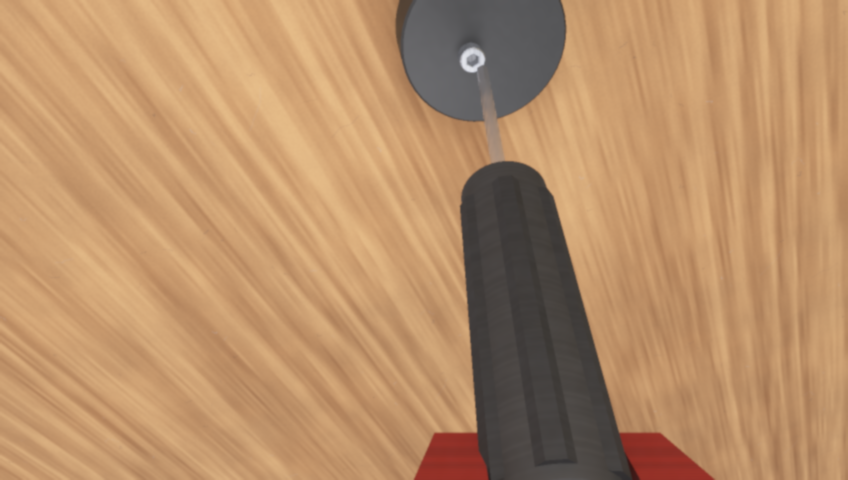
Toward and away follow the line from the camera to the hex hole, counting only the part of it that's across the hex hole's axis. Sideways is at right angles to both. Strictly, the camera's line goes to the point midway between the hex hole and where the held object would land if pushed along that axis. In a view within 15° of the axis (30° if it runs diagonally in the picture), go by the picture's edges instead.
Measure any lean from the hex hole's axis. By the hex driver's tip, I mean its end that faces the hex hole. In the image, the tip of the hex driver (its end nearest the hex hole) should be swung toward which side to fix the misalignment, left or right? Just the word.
left

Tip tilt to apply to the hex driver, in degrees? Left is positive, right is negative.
+8°

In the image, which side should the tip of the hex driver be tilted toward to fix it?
Left

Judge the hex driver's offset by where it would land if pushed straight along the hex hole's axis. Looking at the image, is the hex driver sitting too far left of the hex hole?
No
